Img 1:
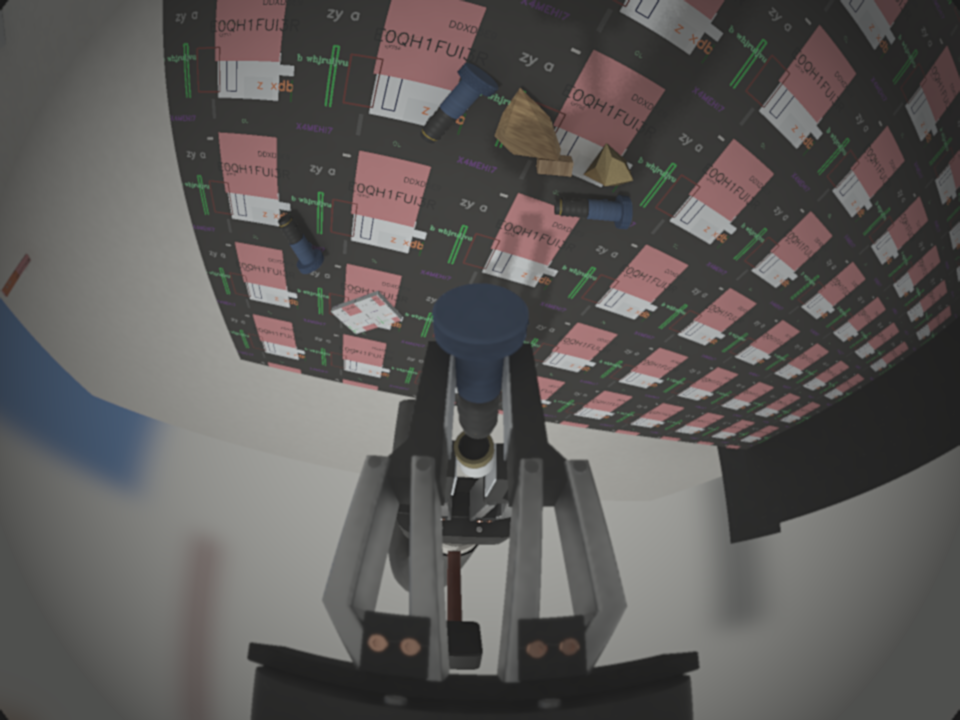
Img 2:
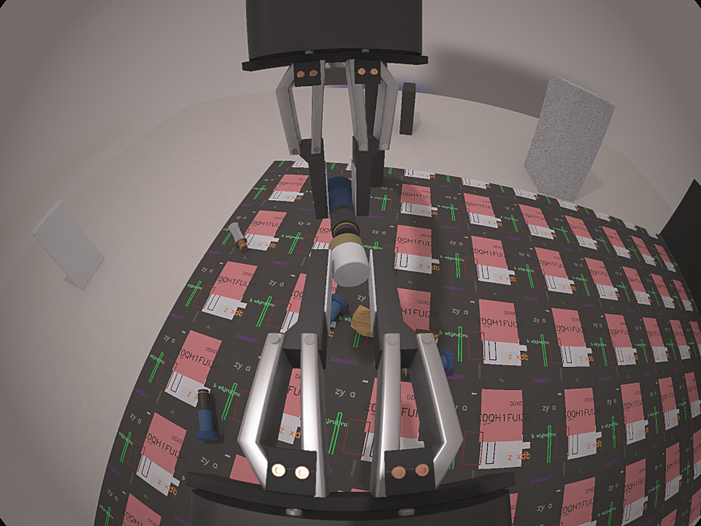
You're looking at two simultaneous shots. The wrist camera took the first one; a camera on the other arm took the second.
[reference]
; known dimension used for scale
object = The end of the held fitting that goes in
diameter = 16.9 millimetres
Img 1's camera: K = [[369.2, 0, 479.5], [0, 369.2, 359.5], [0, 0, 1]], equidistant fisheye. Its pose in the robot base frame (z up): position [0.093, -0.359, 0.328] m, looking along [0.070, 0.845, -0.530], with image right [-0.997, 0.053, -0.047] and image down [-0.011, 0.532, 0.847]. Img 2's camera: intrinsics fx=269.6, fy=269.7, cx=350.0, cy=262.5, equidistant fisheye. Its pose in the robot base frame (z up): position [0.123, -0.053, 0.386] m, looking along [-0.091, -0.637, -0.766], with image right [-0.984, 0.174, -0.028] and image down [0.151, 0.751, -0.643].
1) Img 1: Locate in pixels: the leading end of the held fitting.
(478, 425)
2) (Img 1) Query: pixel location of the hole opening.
(473, 445)
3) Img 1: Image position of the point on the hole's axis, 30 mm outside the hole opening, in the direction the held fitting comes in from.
(469, 421)
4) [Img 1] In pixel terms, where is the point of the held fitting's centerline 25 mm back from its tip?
(478, 395)
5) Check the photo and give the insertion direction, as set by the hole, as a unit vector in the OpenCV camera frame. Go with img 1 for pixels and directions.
[0.05, 0.58, 0.81]
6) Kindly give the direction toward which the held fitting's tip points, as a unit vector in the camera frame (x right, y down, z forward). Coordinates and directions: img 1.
[-0.02, 0.69, 0.72]
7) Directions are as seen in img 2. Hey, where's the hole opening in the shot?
(345, 246)
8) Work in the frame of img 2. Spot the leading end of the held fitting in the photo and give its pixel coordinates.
(346, 237)
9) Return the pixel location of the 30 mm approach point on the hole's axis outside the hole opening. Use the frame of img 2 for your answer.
(338, 218)
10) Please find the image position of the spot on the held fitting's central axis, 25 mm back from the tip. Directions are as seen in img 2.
(343, 219)
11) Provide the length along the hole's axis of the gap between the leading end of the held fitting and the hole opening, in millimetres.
14.5
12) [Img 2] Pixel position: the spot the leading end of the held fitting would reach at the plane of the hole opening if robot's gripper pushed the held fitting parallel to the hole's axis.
(350, 252)
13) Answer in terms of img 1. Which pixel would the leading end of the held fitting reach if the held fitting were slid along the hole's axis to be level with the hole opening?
(479, 436)
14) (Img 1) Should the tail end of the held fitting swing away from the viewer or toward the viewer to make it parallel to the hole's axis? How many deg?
7.7 deg toward
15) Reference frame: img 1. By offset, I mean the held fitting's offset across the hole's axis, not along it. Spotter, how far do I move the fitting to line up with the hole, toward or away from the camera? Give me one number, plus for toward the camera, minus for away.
+4.7 mm
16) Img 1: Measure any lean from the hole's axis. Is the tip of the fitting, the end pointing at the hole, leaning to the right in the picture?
No
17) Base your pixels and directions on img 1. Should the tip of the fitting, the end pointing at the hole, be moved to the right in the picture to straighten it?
Yes
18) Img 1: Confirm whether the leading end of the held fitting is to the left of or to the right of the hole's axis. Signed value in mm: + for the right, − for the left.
+3.8
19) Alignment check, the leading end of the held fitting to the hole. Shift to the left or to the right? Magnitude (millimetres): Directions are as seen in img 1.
3.8 mm left
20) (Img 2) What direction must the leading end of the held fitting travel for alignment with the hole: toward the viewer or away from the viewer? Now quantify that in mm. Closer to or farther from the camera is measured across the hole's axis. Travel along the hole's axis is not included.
5.7 mm toward
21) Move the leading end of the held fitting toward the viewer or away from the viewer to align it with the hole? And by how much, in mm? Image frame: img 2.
5.7 mm toward
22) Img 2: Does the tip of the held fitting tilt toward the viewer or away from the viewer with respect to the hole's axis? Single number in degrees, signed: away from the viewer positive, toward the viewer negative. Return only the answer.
-8.8
